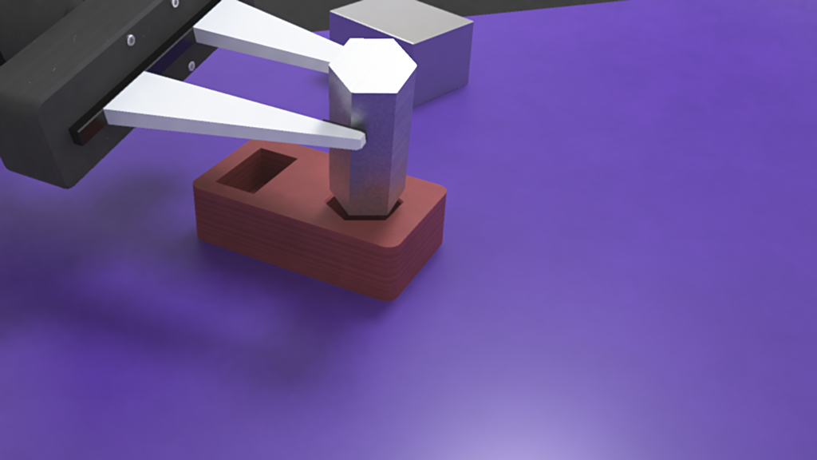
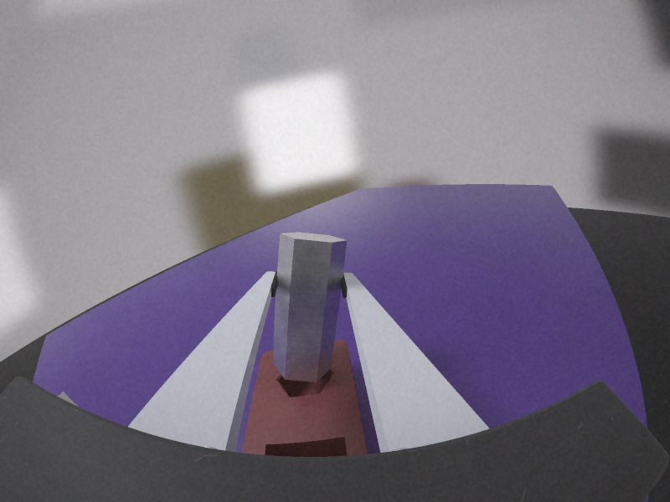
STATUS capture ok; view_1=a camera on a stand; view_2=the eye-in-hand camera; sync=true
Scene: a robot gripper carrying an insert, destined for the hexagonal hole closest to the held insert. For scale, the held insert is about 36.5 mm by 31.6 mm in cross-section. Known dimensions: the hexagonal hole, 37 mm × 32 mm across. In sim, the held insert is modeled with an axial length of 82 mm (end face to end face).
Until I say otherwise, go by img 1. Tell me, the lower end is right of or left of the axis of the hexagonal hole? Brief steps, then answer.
Lower end at [367, 189], hexagonal hole at [363, 201]
Gap along the axis ≈ 7.7 mm
Pushed straight in, it lands at [366, 202]
Its miss has a component of 2.9 px right
Scale that way ≈ 2.05 px/mm
Offset = 2.9 / 2.05 = 1.4 mm
=> right
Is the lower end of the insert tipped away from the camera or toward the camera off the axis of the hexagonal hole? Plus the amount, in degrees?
away, 20°
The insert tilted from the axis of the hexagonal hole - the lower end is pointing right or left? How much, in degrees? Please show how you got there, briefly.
Lower end at [367, 189]
50 mm back along its center line: [370, 117]
If it were straight, that would be at [370, 94]
The difference has a component of 1.0 px right
At about 2.23 px/mm, that's 1.0 / 2.23 = 0.4 mm
Its rear end leans asin(0.4 / 50) = 0° that way
=> 0°
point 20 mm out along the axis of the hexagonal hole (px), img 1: [364, 165]
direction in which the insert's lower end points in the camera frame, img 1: [-0.06, 0.59, 0.80]
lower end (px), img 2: [301, 366]
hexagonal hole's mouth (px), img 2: [304, 376]
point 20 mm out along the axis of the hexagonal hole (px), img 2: [296, 353]
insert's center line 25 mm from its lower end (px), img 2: [304, 331]
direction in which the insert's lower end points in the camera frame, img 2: [-0.11, 0.98, 0.16]
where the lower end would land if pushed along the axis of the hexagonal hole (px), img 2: [305, 374]
